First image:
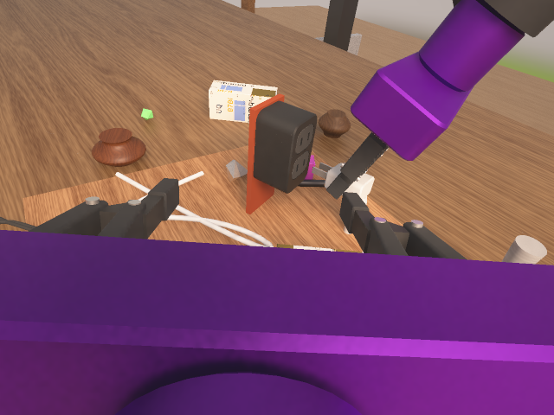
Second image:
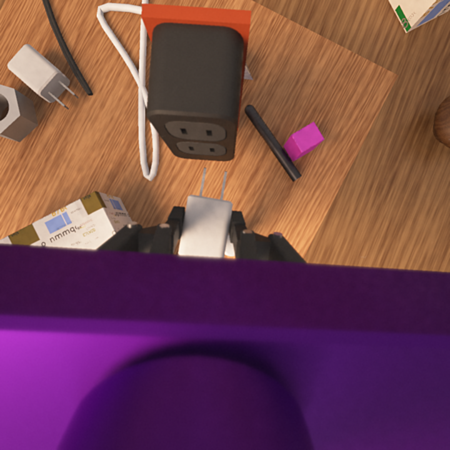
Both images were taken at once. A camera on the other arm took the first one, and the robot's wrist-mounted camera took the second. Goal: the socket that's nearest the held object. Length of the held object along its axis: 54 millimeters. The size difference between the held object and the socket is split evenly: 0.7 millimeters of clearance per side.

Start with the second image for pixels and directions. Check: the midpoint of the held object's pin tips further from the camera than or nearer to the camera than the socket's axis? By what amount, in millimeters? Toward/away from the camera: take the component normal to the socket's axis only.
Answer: Further, 1 mm
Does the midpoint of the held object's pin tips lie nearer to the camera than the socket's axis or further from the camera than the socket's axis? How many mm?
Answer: Further, 1 mm
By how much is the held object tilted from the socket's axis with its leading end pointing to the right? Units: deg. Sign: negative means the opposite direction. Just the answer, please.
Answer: +5
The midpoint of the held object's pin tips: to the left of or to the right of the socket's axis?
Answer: Right
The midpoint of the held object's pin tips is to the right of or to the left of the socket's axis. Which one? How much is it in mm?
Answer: Right, 9 mm
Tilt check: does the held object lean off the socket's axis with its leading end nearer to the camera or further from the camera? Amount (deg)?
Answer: Further, 2 deg
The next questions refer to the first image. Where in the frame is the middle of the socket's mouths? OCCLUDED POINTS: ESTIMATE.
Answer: (300, 165)
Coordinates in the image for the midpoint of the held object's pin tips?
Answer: (316, 167)
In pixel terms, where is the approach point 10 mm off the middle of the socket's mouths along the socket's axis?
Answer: (309, 169)
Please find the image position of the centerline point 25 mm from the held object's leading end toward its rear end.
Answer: (338, 177)
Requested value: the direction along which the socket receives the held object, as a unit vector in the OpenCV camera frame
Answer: [-0.83, -0.42, 0.36]
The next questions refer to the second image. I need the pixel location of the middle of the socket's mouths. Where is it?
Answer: (201, 149)
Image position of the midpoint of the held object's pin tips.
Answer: (215, 170)
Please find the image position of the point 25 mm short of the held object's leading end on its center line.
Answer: (208, 210)
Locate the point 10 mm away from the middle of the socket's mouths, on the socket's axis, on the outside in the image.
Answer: (200, 165)
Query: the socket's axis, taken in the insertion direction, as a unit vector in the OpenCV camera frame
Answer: [0.07, -1.00, 0.01]
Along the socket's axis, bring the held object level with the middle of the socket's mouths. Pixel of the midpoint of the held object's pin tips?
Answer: (216, 151)
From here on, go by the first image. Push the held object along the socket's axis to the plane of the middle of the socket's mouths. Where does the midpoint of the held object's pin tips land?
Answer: (305, 162)
